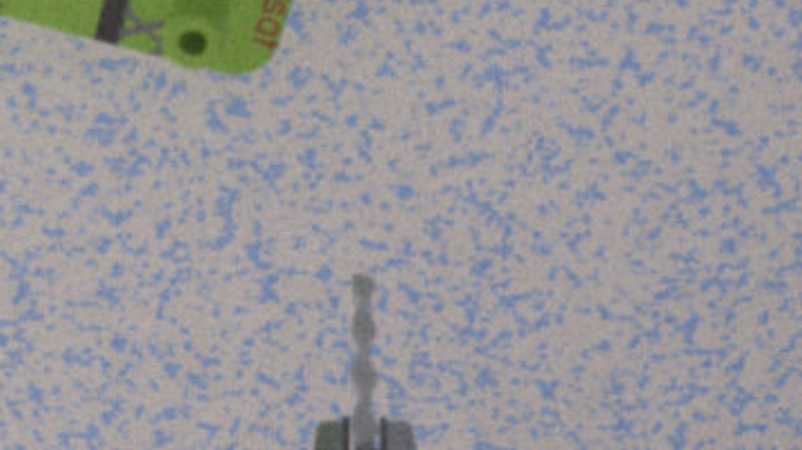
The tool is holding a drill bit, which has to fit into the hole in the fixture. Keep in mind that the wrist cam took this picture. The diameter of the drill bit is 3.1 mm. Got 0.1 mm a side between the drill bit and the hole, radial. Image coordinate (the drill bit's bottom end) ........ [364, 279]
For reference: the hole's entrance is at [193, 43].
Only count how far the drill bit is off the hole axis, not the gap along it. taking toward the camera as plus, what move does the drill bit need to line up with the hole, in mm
+25 mm
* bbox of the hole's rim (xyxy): [179, 31, 207, 56]
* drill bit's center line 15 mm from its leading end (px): [364, 367]
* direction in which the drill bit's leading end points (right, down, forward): [0.03, -0.42, 0.91]
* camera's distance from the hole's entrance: 17.3 cm
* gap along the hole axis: 9 mm
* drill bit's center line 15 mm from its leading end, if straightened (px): [365, 368]
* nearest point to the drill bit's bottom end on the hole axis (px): [185, 85]
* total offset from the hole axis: 34 mm
